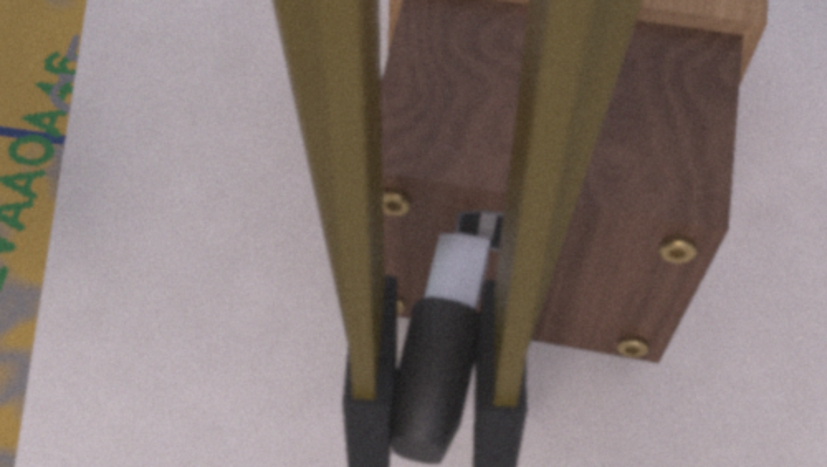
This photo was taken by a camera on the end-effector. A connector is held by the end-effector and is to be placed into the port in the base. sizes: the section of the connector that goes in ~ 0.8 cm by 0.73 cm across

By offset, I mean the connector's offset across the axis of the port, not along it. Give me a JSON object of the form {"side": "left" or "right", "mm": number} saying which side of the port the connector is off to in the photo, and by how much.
{"side": "left", "mm": 2.7}
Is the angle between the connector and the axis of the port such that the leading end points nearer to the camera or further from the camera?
Nearer
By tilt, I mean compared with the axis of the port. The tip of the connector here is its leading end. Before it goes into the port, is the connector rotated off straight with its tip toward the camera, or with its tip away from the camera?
It's rotated with its tip toward the camera.
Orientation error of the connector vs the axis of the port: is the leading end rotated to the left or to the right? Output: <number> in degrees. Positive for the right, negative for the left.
2
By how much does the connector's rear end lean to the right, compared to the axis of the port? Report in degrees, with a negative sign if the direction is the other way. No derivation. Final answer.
-2
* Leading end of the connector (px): (464, 246)
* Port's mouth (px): (486, 230)
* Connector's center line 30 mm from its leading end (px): (420, 434)
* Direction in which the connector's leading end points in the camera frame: [0.24, -0.91, 0.34]
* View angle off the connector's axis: 62°
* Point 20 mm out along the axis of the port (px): (463, 347)
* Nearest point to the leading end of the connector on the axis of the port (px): (483, 245)
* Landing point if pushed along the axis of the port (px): (467, 231)
